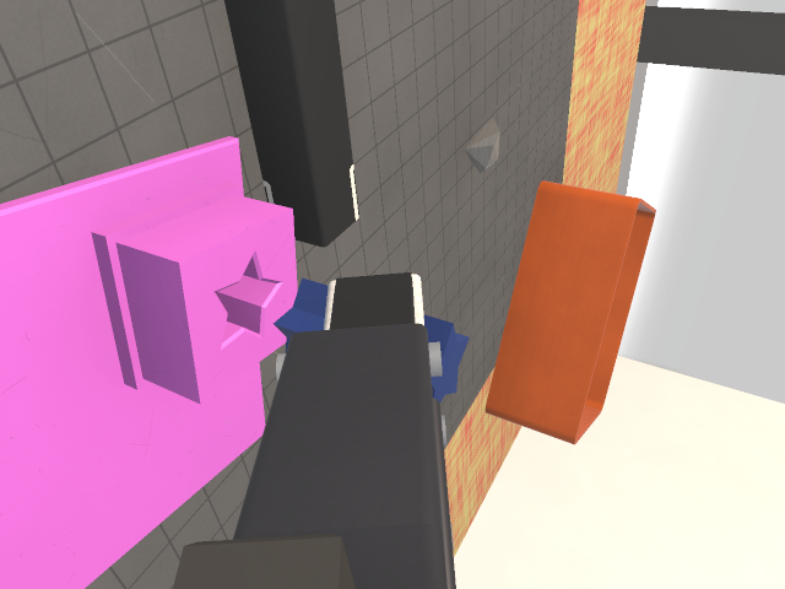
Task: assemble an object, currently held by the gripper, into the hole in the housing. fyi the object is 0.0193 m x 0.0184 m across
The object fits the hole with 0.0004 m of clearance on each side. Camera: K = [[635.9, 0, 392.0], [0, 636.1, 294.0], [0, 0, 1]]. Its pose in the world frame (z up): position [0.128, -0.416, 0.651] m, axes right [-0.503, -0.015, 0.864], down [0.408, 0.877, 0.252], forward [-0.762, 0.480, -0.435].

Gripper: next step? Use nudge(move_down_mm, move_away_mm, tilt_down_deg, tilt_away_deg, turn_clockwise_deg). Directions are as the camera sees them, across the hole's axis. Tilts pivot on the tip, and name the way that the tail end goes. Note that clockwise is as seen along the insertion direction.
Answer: nudge(0.0, 0.2, 0, 0, 13)
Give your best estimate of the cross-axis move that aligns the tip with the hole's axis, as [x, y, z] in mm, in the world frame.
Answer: [-0.1, 0.1, 0.0]
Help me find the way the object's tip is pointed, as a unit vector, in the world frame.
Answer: [0.00, 0.00, -1.00]
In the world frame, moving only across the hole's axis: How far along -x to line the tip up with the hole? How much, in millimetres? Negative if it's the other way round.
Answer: 0
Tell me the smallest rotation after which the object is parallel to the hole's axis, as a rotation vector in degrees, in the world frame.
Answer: [0, 0, 0]
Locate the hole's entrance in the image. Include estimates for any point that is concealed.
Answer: (248, 302)
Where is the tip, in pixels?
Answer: (301, 320)
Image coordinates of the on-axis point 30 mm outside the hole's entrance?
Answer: (358, 340)
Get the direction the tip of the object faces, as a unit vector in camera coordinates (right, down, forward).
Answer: [-0.86, -0.25, 0.44]
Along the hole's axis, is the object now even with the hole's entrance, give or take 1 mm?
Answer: No
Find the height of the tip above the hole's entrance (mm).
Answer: 15
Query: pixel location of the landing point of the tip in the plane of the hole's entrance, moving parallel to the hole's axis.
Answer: (248, 302)
